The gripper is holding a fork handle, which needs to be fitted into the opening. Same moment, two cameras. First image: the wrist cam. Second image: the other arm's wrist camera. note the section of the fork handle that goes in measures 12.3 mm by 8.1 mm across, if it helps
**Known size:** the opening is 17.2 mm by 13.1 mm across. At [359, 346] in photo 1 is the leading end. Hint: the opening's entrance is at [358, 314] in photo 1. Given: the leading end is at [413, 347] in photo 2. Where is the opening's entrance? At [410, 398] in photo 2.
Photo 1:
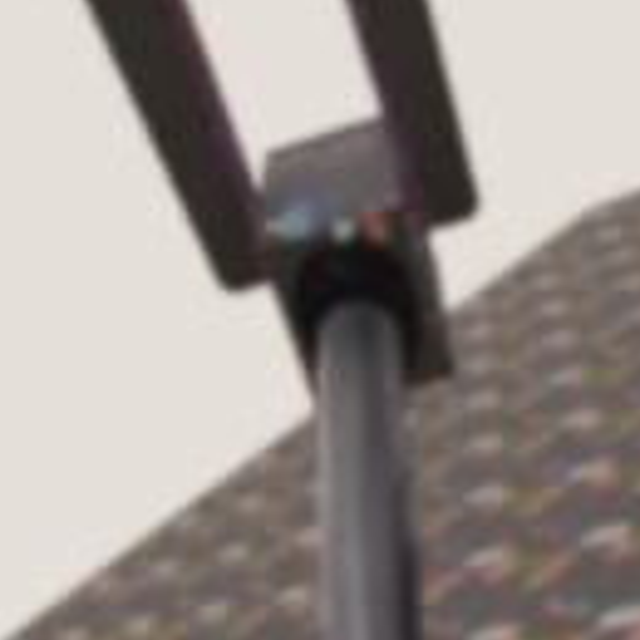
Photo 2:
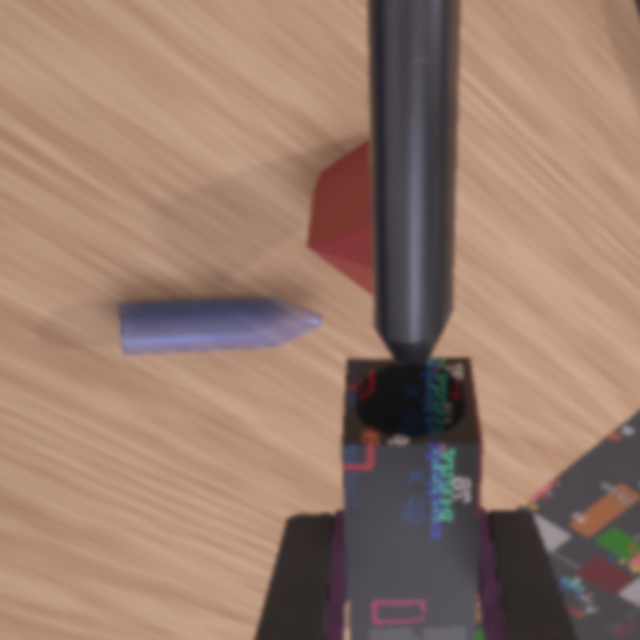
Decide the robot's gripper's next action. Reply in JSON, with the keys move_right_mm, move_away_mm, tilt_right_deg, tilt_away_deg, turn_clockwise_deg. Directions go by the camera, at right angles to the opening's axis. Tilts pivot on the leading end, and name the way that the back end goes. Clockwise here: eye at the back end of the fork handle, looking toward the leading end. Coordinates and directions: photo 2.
{"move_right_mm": -0.4, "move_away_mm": -1.1, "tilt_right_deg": 0, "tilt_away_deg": 0, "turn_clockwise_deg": -17}
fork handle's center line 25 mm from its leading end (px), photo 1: [363, 441]
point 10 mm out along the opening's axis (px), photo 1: [360, 348]
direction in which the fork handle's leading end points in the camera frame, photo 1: [-0.05, -0.47, 0.88]
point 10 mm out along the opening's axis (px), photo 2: [410, 323]
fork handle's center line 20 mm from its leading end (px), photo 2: [414, 183]
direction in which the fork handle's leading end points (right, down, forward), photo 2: [-0.01, 0.84, 0.54]
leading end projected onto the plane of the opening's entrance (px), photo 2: [413, 393]
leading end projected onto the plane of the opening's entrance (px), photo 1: [358, 325]
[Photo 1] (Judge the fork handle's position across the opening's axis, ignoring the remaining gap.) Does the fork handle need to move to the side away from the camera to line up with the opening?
No
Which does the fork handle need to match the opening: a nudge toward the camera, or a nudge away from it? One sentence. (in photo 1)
It needs a nudge toward the camera.
